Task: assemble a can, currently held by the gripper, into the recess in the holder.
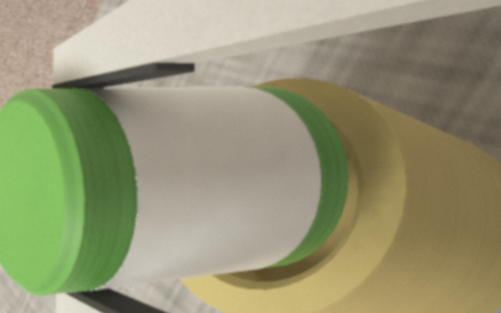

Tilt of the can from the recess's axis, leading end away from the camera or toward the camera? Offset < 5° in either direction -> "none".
none
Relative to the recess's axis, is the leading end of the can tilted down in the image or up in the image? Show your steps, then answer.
Leading end at (262, 176)
50 mm back along its center line: (42, 191)
If it were straight, that would be at (65, 115)
The difference has a component of 80.2 px down in the image
At about 5.81 px/mm, that's 80.2 / 5.81 = 13.8 mm
Its rear end leans asin(13.8 / 50) = 16° that way, so its leading end points up in the image
Answer: Up
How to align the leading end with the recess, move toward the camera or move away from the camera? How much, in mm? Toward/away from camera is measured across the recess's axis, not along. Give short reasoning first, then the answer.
Leading end at (262, 176), recess at (256, 196)
Gap along the axis ≈ 9.1 mm
Pushed straight in, it lands at (291, 185)
Its miss has a component of 28.0 px toward the camera
Scale that way ≈ 4.43 px/mm
Offset = 28.0 / 4.43 = 6.3 mm
Answer: Away, 6.3 mm
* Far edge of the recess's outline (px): (191, 176)
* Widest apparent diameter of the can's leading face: 158 px
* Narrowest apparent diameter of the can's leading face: 142 px
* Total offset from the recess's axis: 7.7 mm
